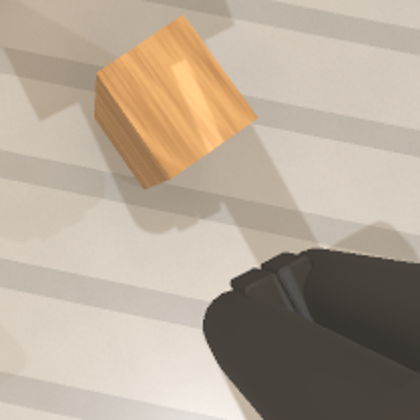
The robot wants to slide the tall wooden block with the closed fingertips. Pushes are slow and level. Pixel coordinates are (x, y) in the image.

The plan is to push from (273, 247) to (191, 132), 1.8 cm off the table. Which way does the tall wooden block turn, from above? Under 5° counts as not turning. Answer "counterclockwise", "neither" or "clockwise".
counterclockwise
